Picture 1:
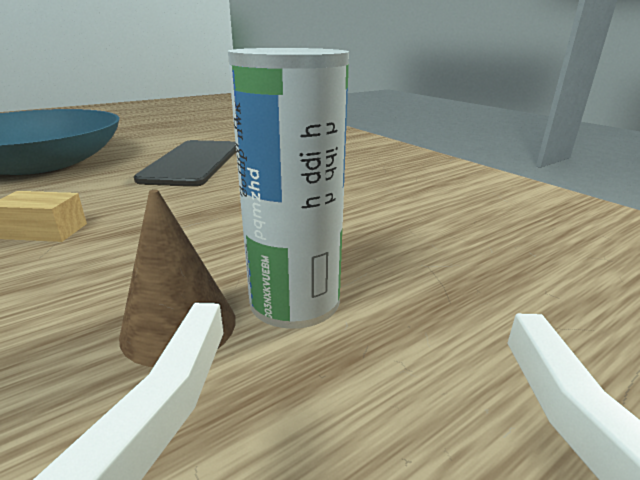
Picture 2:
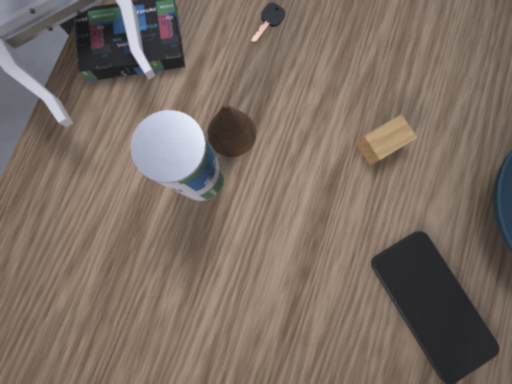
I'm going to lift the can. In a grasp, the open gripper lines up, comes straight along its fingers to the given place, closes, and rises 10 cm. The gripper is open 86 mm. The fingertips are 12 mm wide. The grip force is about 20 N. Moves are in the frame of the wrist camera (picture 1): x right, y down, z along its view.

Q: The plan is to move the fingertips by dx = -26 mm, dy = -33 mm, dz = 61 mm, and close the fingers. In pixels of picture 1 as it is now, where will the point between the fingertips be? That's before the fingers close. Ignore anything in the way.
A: [290, 223]

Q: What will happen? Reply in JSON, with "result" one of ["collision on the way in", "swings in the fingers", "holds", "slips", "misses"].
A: {"result": "misses"}

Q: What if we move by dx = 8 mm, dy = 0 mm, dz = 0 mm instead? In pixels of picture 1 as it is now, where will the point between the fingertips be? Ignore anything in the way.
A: [392, 324]

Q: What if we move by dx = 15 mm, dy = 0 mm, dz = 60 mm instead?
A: [383, 296]

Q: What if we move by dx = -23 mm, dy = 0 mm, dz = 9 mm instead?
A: [289, 318]

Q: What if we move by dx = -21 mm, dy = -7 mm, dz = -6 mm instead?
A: [294, 302]
